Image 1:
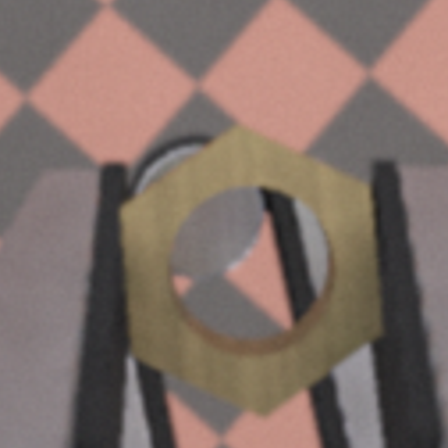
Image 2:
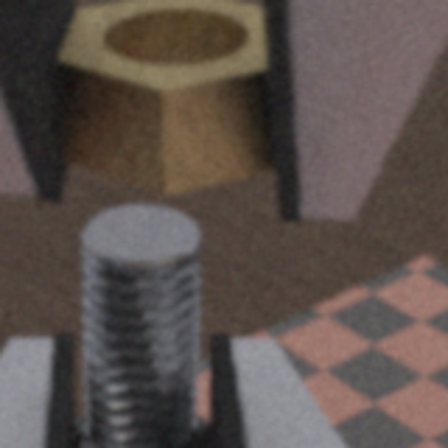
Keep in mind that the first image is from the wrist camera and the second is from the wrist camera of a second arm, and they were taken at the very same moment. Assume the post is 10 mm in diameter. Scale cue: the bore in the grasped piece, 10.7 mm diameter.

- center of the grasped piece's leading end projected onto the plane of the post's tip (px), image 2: (176, 253)
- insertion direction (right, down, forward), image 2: [0.01, 0.89, 0.45]
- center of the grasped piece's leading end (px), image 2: (177, 138)
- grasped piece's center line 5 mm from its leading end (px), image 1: (250, 265)
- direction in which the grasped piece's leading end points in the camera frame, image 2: [0.03, 0.88, 0.47]
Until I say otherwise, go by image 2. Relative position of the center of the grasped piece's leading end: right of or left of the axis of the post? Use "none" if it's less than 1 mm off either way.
right
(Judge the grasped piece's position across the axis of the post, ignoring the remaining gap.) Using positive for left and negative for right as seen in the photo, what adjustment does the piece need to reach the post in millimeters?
+2.8 mm
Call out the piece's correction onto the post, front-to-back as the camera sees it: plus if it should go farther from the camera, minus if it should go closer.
+3.4 mm
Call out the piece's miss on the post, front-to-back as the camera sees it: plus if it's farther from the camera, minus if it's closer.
-3.4 mm
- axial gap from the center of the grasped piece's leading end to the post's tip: 10.1 mm
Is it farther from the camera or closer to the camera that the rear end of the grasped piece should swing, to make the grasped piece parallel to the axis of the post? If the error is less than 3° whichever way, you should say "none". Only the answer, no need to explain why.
none
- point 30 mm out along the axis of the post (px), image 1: (203, 230)
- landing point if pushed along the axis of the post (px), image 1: (244, 251)
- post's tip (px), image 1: (198, 213)
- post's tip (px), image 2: (141, 231)
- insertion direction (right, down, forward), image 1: [-0.04, 0.12, 0.99]
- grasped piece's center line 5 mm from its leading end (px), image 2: (177, 79)
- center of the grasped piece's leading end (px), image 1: (249, 259)
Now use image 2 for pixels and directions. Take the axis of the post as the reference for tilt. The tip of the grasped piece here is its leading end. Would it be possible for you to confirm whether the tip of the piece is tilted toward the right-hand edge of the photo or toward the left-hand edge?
It is tilted toward the right-hand edge.
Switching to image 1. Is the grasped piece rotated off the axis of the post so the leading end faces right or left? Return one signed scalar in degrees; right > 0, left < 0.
1
